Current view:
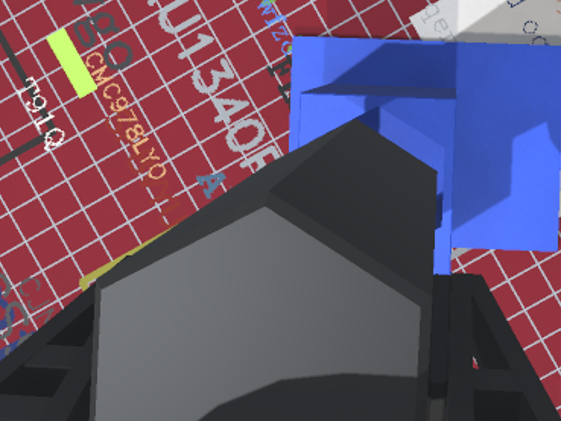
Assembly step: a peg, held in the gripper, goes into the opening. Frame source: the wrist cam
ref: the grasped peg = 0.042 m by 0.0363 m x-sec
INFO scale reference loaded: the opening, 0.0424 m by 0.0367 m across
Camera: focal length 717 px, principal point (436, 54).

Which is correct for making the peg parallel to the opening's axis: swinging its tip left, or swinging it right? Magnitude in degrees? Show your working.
Tip at (351, 213)
50 mm back along its center line: (309, 292)
If it were straight, that would be at (304, 292)
The difference has a component of 4.4 px right
At about 6.72 px/mm, that's 4.4 / 6.72 = 0.7 mm
Its rear end leans asin(0.7 / 50) = 1° that way, so its tip points left
Answer: Right, 1 deg
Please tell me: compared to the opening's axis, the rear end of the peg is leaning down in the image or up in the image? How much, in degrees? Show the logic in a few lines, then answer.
Tip at (351, 213)
50 mm back along its center line: (309, 292)
If it were straight, that would be at (304, 292)
The difference has a component of 0.2 px down in the image
At about 6.72 px/mm, that's 0.2 / 6.72 = 0.0 mm
Its rear end leans asin(0.0 / 50) = 0° that way
Answer: 0 deg
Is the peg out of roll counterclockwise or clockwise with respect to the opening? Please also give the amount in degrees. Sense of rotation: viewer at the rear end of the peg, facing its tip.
Clockwise, 1 deg
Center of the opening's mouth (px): (374, 184)
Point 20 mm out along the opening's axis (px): (366, 200)
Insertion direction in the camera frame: [0.02, -0.01, 1.00]
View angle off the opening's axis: 12 deg
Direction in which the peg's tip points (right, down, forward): [0.01, -0.01, 1.00]
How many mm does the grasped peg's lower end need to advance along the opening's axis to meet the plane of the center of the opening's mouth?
Hard to tell from nearly end-on: about 27 to 47 mm. A look from the side would settle it.
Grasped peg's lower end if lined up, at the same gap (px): (357, 216)
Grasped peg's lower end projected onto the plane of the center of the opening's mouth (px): (370, 182)
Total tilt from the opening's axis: 1 deg
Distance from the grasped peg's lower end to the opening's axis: 1.3 mm
